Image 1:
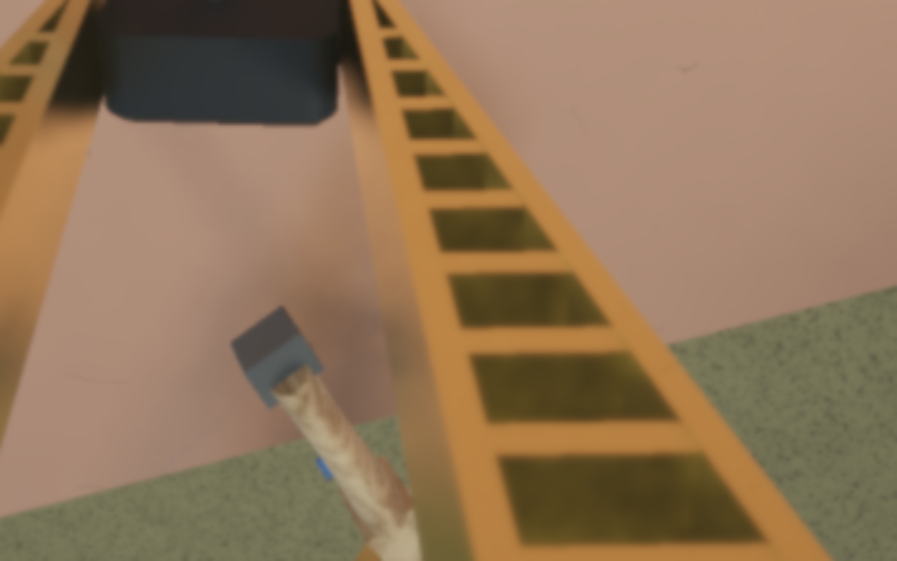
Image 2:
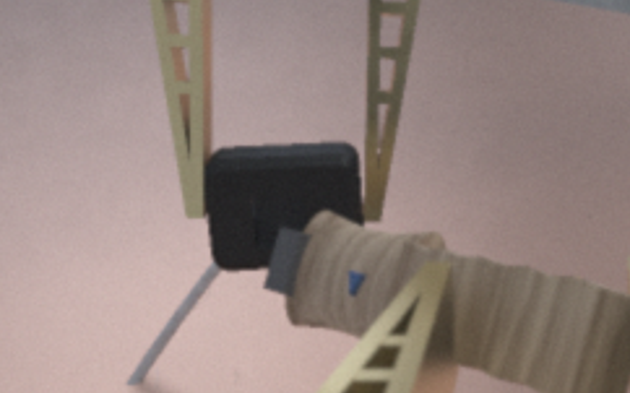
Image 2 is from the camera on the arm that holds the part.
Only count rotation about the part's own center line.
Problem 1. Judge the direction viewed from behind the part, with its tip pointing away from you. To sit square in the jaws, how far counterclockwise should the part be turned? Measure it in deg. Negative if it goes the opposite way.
22.3
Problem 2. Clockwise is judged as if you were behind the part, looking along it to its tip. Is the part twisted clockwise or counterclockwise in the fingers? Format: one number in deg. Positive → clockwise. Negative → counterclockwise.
22.3
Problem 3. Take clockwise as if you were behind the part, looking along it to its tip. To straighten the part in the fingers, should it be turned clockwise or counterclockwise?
counterclockwise
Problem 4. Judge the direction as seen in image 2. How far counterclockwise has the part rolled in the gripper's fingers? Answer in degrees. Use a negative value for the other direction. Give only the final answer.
-22.3
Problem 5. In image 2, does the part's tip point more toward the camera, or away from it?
away
